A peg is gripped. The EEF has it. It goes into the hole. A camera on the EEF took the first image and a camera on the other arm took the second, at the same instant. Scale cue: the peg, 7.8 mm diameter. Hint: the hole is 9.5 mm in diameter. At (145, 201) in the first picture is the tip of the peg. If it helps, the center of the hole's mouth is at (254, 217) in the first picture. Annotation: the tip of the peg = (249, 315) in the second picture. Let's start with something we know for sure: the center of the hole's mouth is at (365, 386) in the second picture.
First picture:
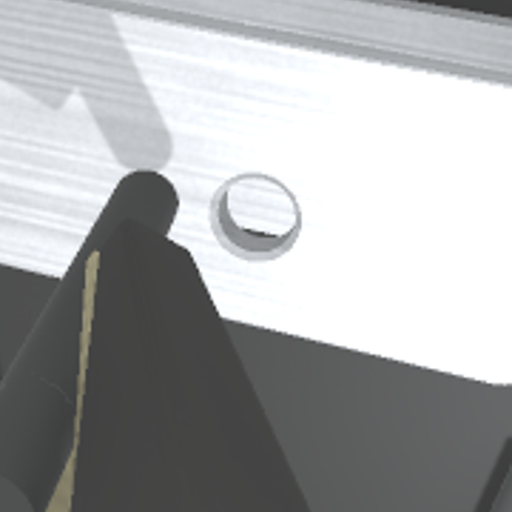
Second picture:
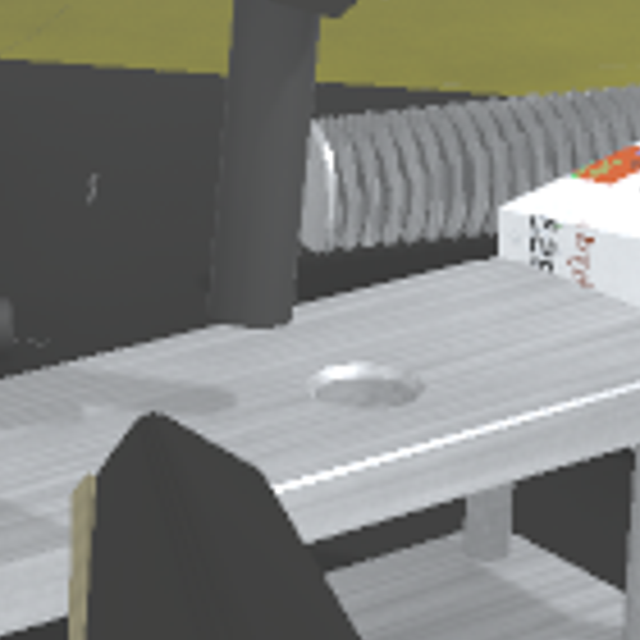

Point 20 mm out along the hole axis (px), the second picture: (370, 184)
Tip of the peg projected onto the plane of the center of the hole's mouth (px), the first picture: (165, 178)

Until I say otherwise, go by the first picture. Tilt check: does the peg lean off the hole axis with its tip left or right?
Left

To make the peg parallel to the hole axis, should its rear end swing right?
No
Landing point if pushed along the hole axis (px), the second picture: (249, 405)
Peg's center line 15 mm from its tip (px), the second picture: (264, 157)

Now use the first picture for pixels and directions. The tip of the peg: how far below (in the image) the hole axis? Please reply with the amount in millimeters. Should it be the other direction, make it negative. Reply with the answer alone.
-4

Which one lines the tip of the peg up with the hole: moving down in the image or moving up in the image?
Down
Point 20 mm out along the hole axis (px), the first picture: (219, 277)
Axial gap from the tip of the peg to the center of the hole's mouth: 9 mm

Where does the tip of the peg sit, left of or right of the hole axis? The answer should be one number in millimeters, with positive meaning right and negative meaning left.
-11

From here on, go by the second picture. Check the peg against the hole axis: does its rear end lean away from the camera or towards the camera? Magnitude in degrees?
3 degrees away

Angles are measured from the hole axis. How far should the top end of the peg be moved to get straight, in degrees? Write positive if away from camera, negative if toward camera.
-3°

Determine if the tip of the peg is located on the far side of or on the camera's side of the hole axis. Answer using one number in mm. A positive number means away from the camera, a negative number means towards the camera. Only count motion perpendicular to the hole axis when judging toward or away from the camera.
-5

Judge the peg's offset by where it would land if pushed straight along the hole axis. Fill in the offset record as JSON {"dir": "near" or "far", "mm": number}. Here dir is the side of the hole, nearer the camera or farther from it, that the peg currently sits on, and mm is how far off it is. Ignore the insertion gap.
{"dir": "near", "mm": 5}
